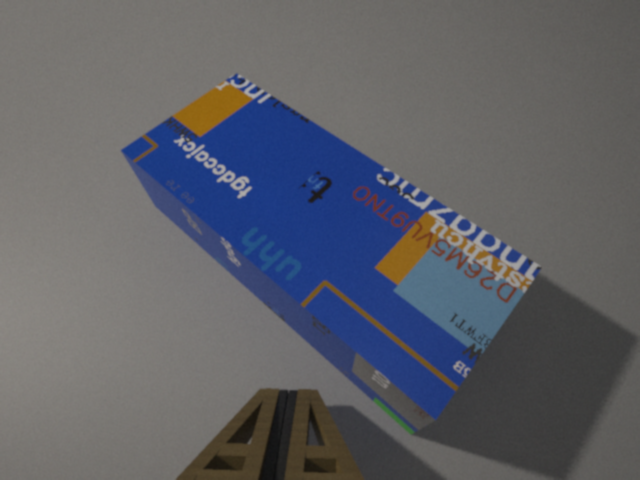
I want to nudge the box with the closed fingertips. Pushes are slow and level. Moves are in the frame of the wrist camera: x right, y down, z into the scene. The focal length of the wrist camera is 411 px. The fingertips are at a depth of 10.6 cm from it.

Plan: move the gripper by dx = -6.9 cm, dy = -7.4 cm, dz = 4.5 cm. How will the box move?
It slides along with almost no turn.
